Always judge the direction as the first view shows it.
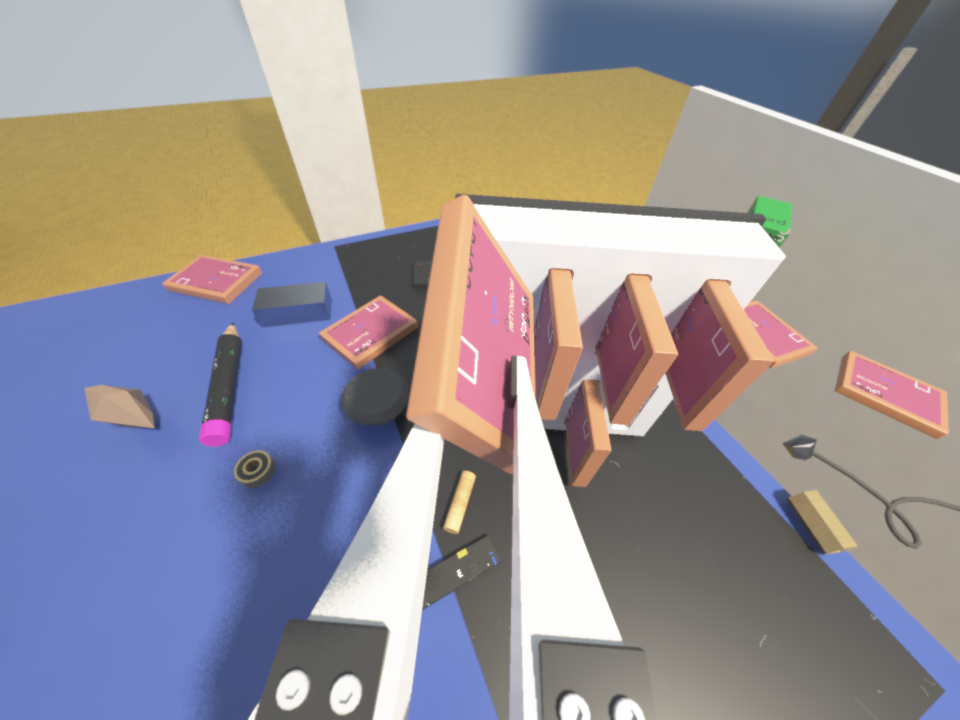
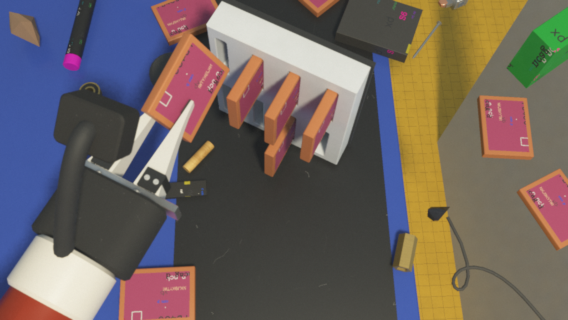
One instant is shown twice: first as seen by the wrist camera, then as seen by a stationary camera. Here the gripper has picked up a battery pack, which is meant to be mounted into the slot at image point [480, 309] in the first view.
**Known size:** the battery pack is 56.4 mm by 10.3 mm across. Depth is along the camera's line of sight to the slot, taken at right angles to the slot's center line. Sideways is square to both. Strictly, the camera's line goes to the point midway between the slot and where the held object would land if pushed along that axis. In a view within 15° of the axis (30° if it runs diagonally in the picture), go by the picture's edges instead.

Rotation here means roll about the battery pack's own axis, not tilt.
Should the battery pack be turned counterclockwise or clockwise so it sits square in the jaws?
clockwise
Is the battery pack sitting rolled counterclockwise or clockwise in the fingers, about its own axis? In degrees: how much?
31° counterclockwise
